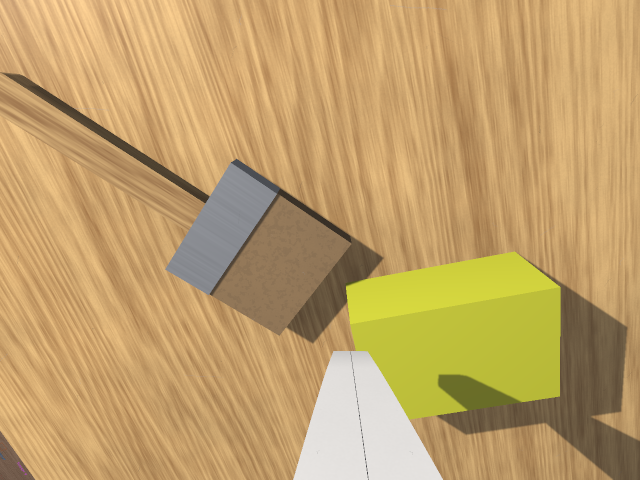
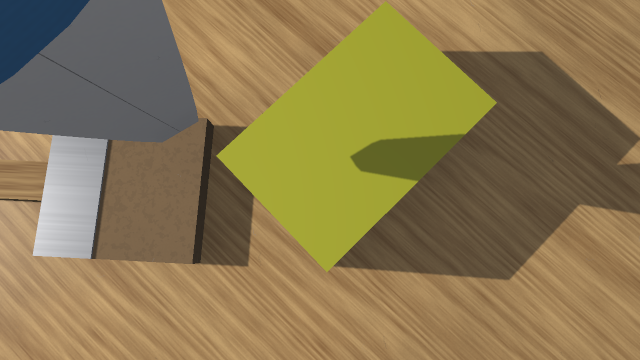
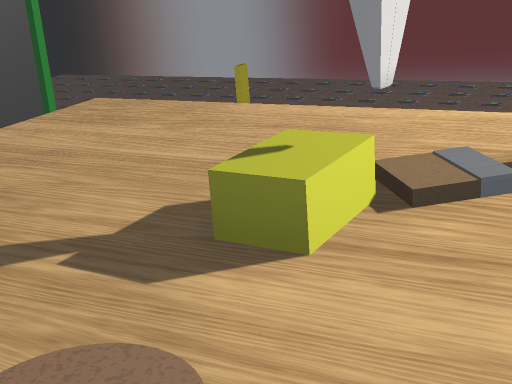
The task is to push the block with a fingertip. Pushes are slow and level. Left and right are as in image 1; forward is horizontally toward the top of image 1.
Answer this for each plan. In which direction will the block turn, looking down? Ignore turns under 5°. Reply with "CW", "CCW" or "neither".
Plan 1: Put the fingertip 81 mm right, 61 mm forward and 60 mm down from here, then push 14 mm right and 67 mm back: CW
